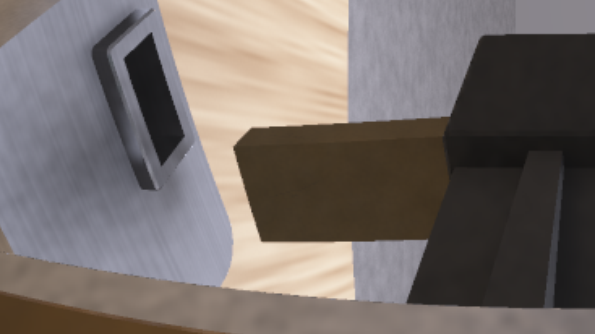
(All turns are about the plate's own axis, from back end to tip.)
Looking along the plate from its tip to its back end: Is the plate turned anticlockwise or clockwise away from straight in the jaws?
Anticlockwise
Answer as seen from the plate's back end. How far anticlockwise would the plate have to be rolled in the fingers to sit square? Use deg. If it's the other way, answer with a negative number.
9
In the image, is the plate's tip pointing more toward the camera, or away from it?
Away
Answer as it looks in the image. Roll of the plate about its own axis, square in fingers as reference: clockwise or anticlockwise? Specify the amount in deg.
9 degrees clockwise
